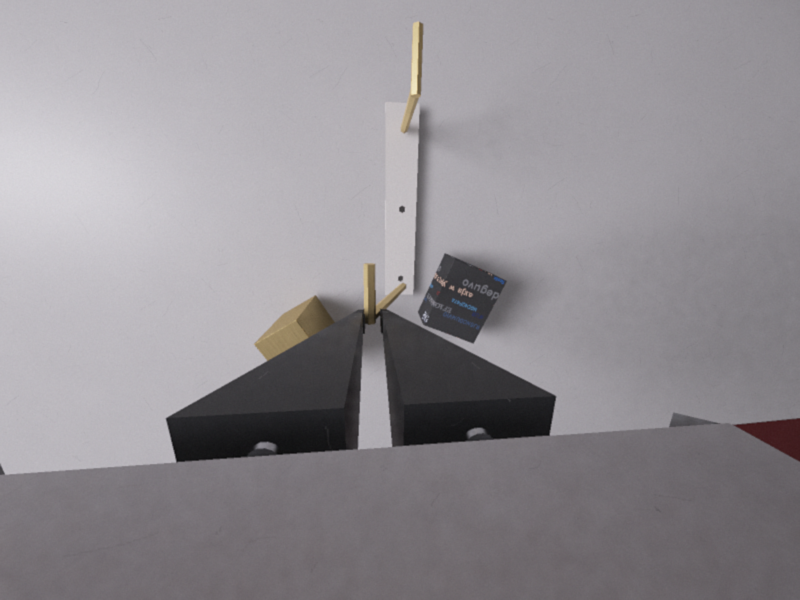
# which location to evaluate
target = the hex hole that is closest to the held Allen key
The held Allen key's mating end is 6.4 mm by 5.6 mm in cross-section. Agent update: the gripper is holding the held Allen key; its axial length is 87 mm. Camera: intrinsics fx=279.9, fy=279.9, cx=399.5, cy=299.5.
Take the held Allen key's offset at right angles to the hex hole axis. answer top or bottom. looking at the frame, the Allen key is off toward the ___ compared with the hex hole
top
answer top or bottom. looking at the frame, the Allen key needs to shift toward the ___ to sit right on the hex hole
bottom
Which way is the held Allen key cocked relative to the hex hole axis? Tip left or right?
Right
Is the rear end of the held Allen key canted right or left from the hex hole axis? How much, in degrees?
Left, 17 degrees
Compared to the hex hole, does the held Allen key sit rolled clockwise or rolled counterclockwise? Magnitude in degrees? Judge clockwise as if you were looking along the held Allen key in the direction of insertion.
Can't tell exactly from this view: somewhere between 7 degrees clockwise and 29 degrees counterclockwise. A closer look or another angle would help.
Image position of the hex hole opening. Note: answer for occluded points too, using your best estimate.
x=400, y=278
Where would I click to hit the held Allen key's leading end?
x=403, y=286
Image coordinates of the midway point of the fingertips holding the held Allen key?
x=372, y=316
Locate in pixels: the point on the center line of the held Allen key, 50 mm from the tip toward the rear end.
x=387, y=301
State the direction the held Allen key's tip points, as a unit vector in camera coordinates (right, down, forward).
[0.23, -0.25, 0.94]
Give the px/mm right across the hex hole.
1.0
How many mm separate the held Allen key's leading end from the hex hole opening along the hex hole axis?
Hard to tell from nearly end-on: probably 21 to 49 mm. A look from the side would help.
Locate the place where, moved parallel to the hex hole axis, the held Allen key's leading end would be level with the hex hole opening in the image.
x=399, y=276
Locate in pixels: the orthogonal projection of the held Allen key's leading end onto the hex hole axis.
x=404, y=288
